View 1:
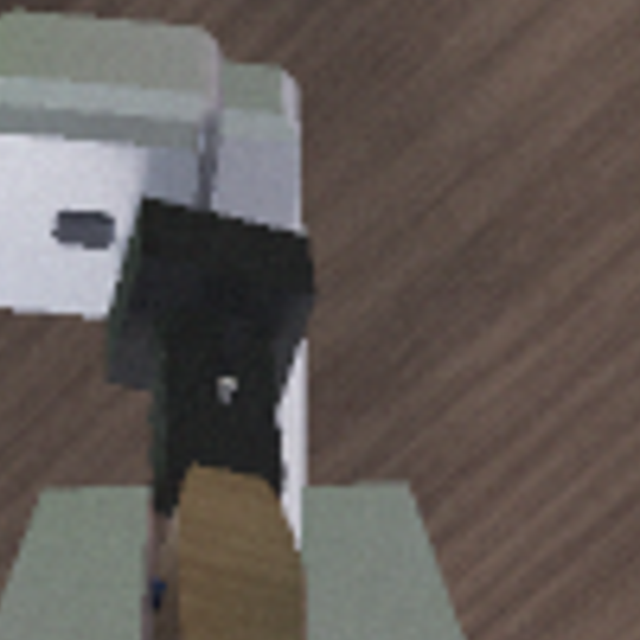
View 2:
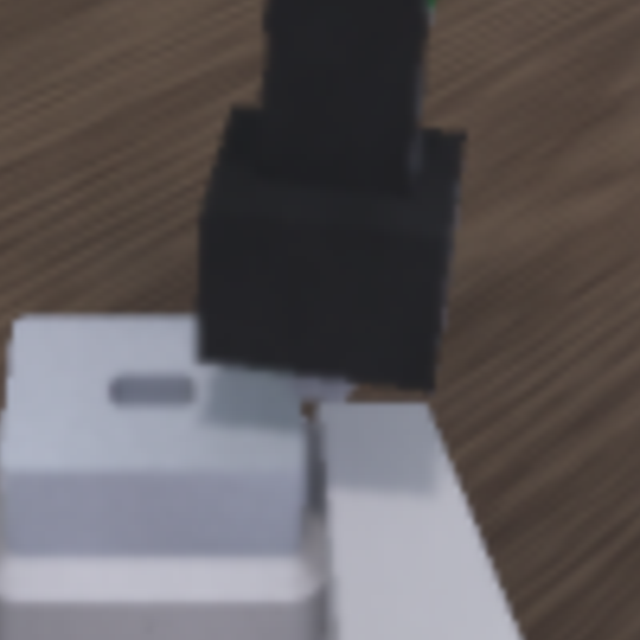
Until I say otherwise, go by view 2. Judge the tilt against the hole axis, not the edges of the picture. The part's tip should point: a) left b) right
b
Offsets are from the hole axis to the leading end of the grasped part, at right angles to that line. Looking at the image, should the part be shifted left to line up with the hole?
Yes
